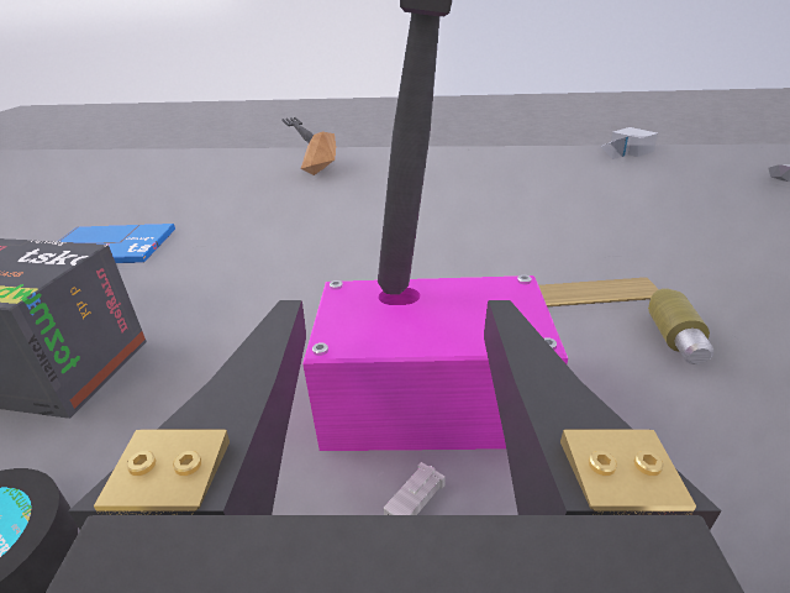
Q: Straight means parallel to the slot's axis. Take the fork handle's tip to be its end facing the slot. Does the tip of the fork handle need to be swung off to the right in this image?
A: Yes.

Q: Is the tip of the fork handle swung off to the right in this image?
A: No.

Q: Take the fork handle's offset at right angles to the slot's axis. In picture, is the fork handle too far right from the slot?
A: No
